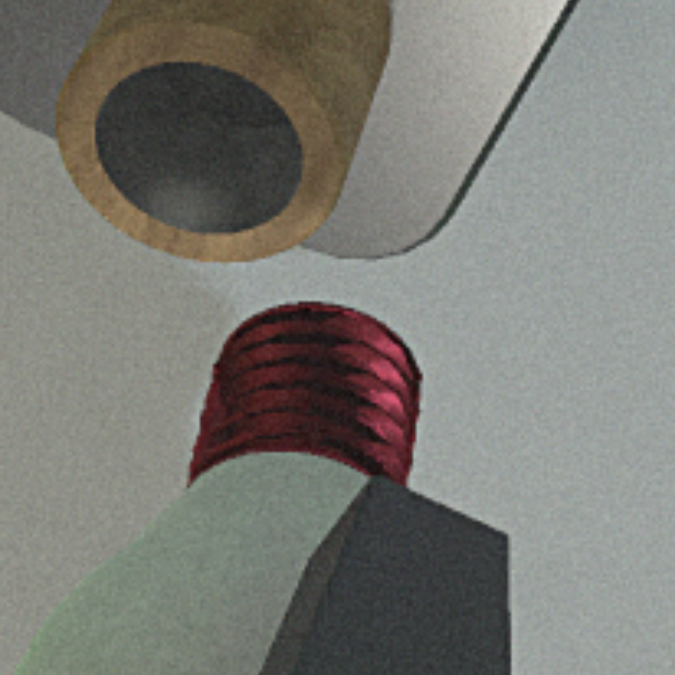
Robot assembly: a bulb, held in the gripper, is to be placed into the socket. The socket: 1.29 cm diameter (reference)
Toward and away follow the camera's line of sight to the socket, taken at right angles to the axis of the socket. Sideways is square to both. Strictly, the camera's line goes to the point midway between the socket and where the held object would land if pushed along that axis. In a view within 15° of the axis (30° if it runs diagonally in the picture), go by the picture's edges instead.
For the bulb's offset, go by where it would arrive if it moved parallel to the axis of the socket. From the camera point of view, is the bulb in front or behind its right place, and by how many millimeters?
Behind, 2.5 mm
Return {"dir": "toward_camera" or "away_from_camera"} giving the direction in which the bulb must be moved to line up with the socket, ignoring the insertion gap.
{"dir": "toward_camera"}
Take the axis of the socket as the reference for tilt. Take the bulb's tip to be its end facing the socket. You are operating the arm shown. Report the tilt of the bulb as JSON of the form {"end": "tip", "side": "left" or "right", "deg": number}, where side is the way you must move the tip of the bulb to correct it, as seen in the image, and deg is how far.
{"end": "tip", "side": "right", "deg": 5}
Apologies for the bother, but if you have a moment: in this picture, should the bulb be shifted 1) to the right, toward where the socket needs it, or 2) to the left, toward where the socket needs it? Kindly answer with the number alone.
2
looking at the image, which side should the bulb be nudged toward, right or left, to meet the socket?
left
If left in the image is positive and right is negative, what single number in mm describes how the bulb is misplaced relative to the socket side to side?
-11.2 mm
